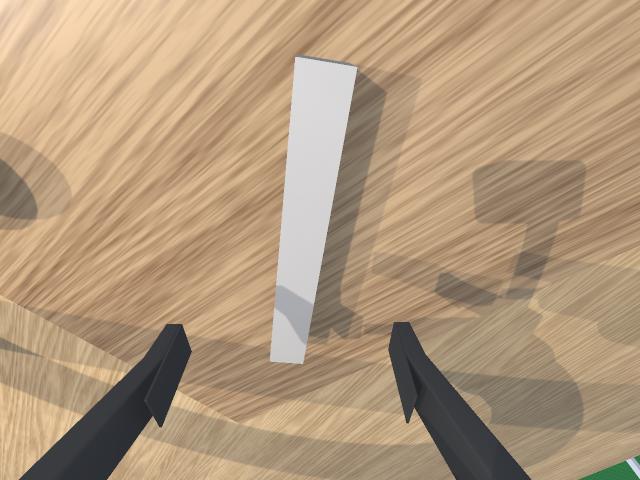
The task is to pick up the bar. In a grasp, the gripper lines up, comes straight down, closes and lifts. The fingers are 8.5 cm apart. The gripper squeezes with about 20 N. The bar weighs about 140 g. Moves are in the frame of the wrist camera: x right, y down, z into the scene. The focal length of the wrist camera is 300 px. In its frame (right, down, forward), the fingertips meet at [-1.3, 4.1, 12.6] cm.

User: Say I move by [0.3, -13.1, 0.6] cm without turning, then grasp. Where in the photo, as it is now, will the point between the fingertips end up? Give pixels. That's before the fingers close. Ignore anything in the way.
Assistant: [297, 34]

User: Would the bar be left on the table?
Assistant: Yes.
